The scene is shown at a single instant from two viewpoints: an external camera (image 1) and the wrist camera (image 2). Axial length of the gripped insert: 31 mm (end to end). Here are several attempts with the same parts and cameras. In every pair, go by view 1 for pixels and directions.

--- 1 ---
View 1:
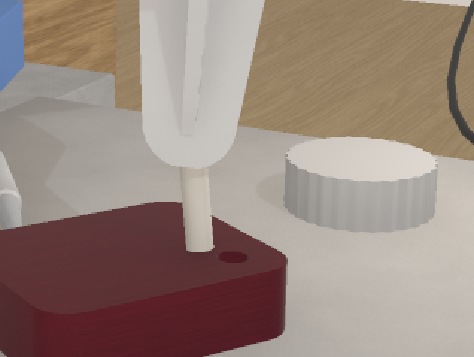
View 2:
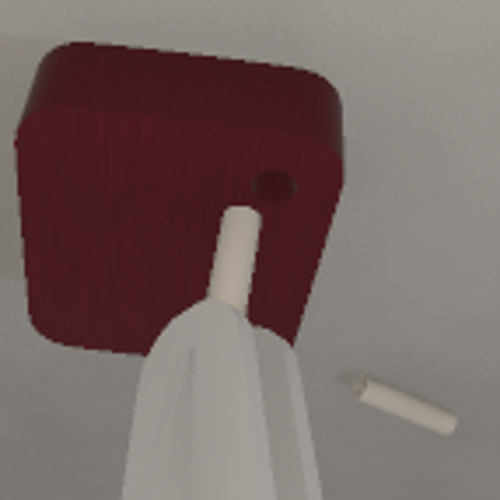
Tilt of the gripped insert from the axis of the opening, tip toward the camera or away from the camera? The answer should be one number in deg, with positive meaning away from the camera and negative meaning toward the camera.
-2
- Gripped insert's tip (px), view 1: (200, 248)
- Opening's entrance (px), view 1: (233, 257)
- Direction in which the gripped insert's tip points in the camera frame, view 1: [0.09, 0.97, 0.20]

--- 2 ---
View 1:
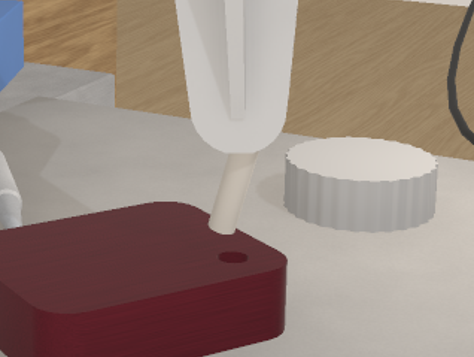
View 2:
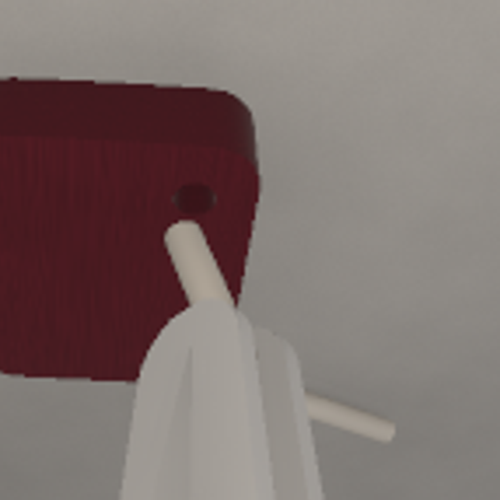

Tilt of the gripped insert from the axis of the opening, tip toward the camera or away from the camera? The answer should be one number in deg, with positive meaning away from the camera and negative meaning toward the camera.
8
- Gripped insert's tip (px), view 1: (221, 227)
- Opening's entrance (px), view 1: (233, 257)
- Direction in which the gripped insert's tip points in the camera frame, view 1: [-0.22, 0.89, 0.39]

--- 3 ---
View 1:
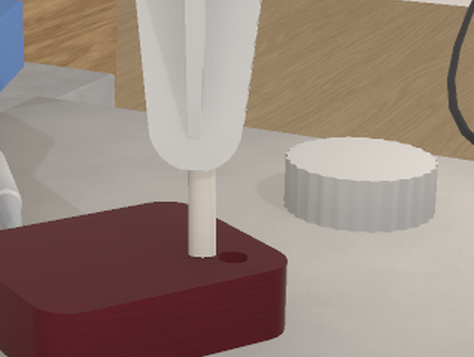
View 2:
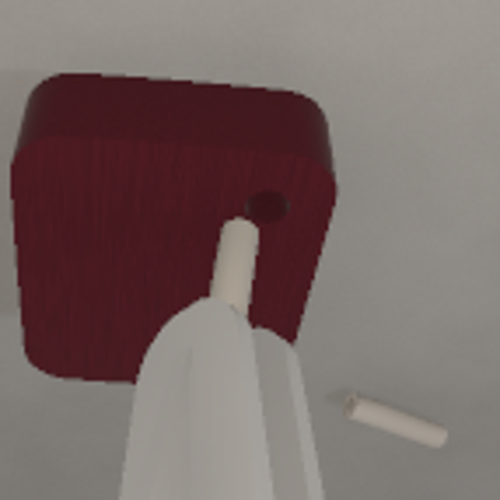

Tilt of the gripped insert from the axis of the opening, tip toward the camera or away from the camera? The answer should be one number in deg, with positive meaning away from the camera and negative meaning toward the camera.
-8
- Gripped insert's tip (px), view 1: (202, 254)
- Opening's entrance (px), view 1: (233, 257)
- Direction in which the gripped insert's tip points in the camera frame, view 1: [0.02, 0.99, 0.10]
